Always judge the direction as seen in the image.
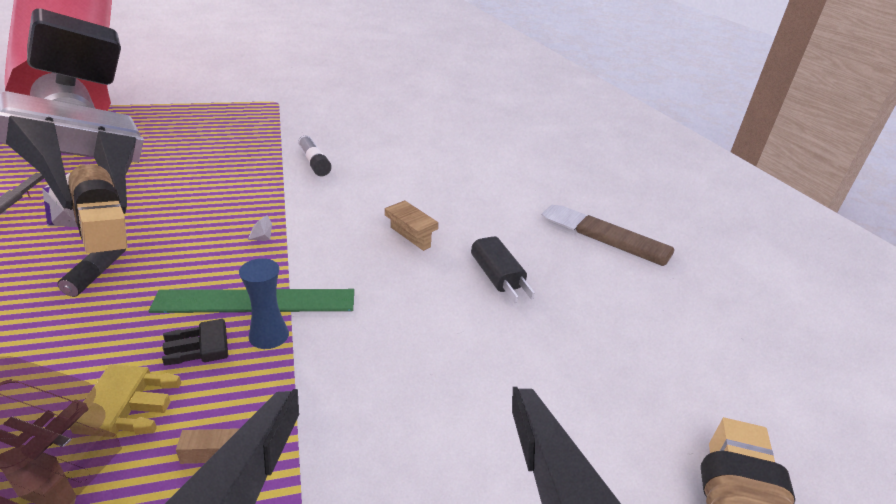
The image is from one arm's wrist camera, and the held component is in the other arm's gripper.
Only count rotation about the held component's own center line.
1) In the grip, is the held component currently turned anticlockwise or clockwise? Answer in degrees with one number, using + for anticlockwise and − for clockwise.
13
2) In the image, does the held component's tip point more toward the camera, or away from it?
Toward
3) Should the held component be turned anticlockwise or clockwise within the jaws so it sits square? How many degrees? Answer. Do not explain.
Clockwise, 13°
